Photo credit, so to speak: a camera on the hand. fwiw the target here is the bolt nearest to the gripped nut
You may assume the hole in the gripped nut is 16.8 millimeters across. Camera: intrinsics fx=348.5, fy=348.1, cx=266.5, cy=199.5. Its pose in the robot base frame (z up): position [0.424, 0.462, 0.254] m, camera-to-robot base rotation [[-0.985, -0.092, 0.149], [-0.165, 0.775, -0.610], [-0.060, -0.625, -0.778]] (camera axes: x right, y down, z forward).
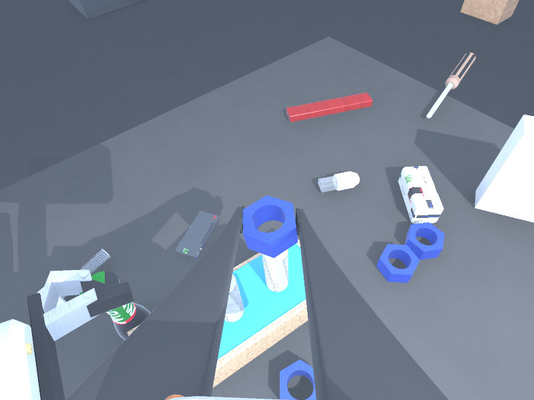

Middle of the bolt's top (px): (274, 249)
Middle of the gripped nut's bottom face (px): (272, 233)
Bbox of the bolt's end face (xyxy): [262, 239, 286, 260]
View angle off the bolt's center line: 31°
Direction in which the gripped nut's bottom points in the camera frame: [0.14, 0.62, 0.77]
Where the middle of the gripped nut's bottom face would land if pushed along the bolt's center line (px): (274, 259)
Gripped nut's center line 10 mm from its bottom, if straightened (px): (271, 222)
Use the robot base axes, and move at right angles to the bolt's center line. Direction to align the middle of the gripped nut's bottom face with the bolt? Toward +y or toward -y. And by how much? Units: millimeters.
6.0 mm -y
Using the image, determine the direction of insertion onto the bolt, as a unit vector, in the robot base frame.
[0.00, 0.00, -1.00]
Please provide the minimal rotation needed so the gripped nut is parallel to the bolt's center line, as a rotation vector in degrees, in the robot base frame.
[0, -4, 0]
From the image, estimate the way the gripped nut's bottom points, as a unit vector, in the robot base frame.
[-0.08, -0.01, -1.00]
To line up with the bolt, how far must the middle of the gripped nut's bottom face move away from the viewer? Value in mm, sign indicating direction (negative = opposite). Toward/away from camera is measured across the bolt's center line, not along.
6.0
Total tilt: 4°
